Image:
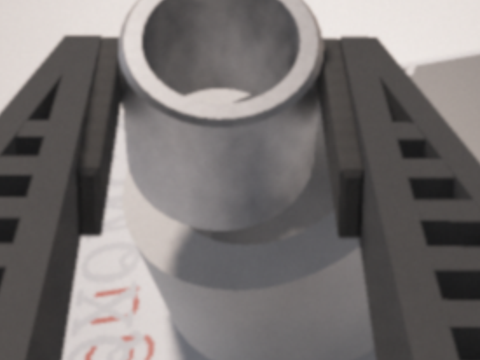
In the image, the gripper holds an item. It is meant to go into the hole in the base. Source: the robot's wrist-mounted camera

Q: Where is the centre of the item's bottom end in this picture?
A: [220, 147]
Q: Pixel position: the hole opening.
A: [265, 162]
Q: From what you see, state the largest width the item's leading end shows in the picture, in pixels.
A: 187 px
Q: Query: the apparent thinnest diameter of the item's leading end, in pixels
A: 157 px
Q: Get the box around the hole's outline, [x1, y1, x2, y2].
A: [170, 89, 364, 244]
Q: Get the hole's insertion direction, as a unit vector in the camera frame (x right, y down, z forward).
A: [0.29, 0.79, 0.55]
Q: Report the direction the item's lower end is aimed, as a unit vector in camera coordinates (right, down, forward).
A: [0.00, 0.72, 0.69]
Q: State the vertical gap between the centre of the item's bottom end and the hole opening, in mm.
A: 7.8 mm
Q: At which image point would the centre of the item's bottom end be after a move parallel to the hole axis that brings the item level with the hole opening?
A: [240, 195]
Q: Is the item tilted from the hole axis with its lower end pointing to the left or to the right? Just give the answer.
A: left
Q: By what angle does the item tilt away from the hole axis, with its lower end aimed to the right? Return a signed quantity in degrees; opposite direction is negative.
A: -13
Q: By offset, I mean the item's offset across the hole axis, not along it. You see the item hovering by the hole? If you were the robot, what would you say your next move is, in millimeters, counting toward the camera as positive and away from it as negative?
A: -3.1 mm
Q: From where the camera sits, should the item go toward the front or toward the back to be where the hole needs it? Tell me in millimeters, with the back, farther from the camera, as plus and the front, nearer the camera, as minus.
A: +3.1 mm
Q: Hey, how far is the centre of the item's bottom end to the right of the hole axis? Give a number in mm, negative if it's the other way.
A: -4.0
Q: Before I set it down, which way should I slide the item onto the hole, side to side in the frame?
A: Right
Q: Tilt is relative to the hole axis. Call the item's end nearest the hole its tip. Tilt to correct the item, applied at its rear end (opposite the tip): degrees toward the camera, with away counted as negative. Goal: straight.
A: -13°
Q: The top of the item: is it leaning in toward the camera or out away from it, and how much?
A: In toward the camera, 13 degrees
